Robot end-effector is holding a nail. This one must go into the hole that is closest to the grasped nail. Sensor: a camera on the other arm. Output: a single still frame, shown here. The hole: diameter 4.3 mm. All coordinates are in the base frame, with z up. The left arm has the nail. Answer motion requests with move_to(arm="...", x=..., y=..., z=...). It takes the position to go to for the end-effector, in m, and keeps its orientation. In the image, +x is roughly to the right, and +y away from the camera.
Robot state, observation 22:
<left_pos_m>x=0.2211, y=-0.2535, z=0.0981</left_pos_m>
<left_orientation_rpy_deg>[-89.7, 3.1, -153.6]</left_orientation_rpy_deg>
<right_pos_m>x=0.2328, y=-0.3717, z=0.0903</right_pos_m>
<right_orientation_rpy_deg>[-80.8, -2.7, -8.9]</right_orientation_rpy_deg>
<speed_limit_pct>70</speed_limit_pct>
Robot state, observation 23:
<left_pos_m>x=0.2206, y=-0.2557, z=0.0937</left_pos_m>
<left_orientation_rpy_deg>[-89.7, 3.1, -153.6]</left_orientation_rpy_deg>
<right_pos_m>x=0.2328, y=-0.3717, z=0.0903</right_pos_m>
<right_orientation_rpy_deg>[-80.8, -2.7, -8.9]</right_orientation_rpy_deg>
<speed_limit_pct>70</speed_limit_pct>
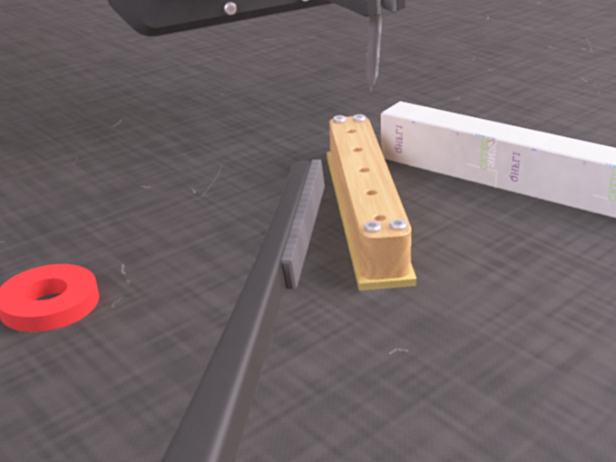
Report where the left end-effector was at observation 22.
x=0.2211, y=-0.2535, z=0.0981

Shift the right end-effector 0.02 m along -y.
move_to(arm="right", x=0.2328, y=-0.3917, z=0.0903)

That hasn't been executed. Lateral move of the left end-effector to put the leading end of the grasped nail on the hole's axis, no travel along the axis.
move_to(arm="left", x=0.2208, y=-0.2515, z=0.0937)
